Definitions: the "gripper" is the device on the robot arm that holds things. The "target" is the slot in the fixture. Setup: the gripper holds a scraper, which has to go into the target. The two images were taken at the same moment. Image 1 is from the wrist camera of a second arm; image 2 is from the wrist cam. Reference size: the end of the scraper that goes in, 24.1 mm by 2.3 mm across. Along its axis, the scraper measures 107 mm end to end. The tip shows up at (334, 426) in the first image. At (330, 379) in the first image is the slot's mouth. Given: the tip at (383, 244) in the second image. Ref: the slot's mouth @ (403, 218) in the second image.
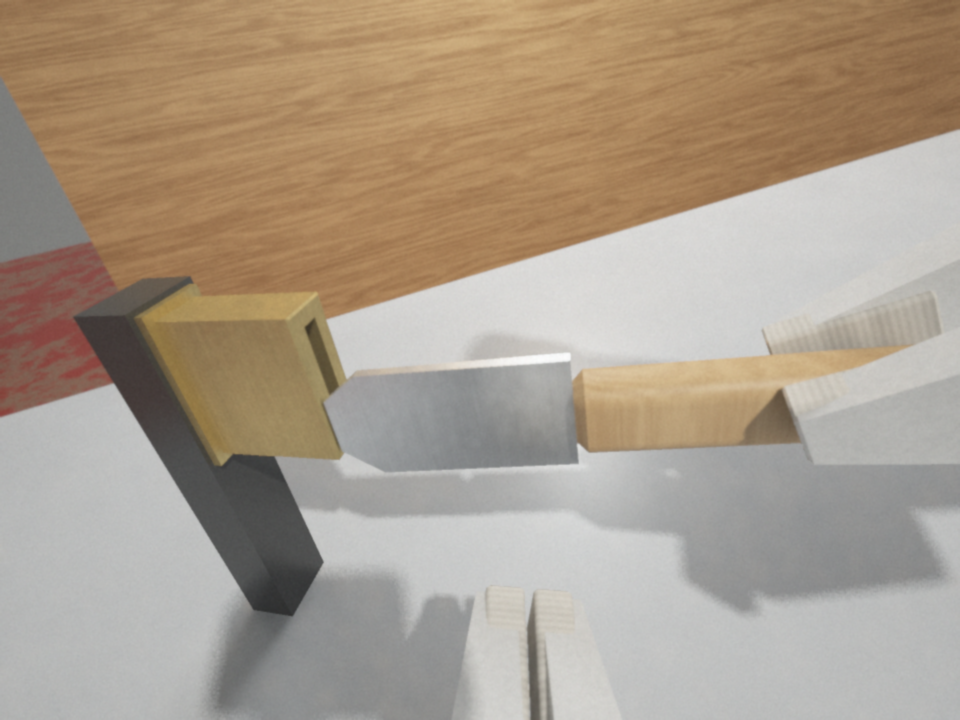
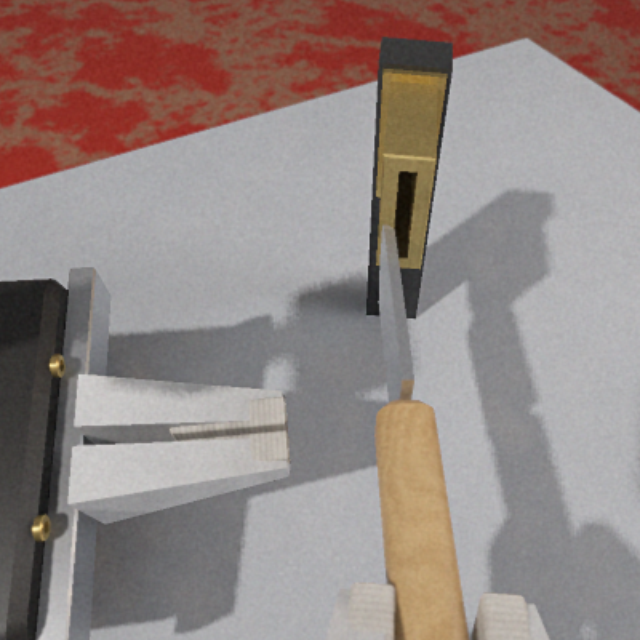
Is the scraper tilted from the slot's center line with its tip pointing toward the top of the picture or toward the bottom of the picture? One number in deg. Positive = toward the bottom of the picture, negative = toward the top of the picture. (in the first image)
5.1

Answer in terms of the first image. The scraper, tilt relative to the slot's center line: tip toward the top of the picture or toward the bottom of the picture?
down

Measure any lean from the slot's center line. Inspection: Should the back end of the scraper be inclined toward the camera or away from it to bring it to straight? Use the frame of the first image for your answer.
The back end should be inclined 6.2° toward the camera.

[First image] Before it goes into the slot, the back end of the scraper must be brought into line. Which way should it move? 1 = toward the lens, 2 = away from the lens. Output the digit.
1

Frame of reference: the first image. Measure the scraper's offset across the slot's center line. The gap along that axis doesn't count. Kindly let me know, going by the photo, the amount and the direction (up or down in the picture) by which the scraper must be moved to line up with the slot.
Up, 9 mm

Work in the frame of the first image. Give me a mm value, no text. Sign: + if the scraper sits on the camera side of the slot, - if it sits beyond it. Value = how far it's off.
-2

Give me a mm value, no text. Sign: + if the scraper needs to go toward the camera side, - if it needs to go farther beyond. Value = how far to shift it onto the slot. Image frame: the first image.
2

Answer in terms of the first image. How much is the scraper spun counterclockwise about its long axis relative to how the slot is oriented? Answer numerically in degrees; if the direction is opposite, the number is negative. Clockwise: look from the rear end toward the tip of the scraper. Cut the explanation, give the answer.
0.0

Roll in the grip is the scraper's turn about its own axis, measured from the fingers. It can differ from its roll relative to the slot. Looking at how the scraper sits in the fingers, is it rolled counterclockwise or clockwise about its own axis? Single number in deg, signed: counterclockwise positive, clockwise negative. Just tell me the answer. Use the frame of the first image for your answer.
0.0
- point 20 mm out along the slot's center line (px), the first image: (423, 380)
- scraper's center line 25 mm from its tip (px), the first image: (455, 418)
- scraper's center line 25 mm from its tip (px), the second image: (392, 324)
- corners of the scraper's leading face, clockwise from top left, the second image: (382, 224), (387, 224), (384, 263), (379, 263)
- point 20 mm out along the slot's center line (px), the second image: (399, 280)
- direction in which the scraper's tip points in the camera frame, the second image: [-0.08, -0.78, 0.62]
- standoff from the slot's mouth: 0 mm
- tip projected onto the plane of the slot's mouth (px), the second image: (383, 244)
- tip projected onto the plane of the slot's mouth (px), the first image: (333, 426)
